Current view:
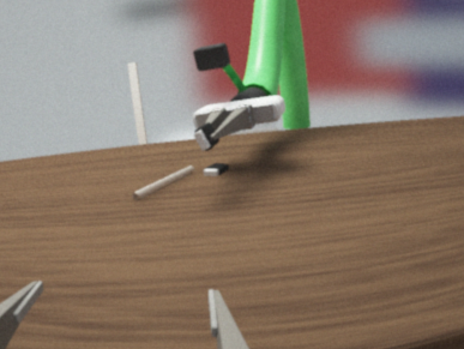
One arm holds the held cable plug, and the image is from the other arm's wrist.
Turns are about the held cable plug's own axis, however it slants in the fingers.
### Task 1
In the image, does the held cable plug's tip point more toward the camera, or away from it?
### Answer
toward
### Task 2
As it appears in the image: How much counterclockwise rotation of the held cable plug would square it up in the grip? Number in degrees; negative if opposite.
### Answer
-20
